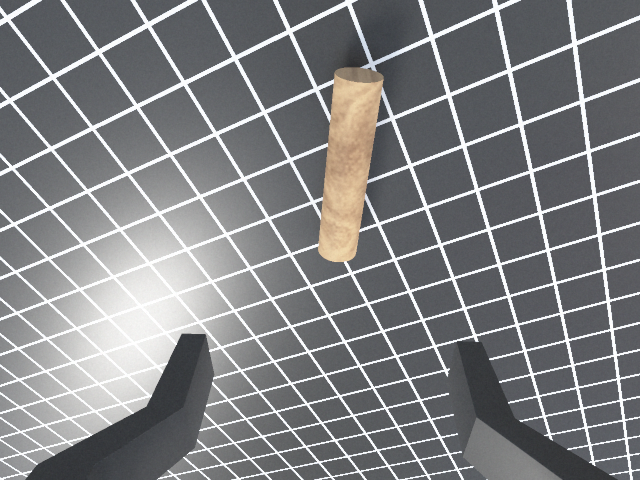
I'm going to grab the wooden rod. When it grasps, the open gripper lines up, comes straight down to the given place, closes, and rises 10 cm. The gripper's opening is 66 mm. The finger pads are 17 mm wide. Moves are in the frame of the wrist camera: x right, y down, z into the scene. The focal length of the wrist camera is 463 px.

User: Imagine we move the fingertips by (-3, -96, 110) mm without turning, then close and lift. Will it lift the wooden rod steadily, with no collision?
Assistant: Yes

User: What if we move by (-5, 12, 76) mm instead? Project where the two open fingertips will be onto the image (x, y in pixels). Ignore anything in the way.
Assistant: (240, 338) and (391, 342)

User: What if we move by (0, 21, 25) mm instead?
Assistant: (227, 399) and (428, 405)

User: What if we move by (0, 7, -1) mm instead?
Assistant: (209, 383) and (452, 390)

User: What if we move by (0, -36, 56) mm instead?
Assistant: (243, 230) and (410, 233)
